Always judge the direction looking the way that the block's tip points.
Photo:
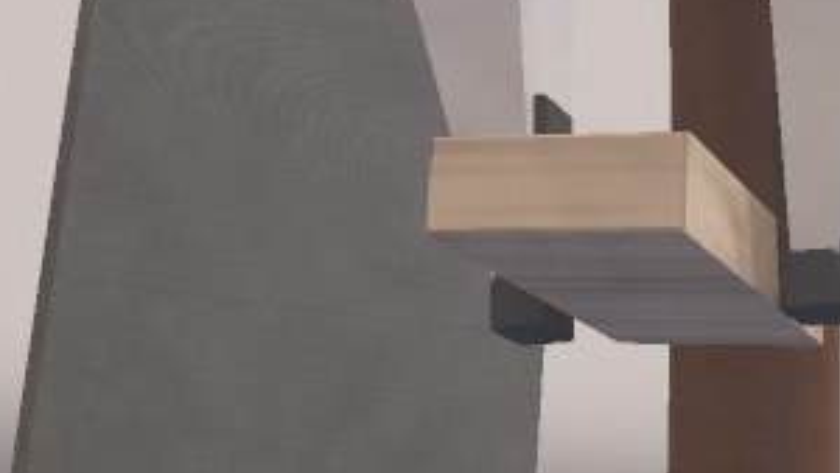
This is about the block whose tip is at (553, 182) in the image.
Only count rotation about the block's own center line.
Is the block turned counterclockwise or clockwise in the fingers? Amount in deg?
Counterclockwise, 4.2°
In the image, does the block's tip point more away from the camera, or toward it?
Toward
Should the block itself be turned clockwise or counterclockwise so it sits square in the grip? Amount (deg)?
Clockwise, 4.2°
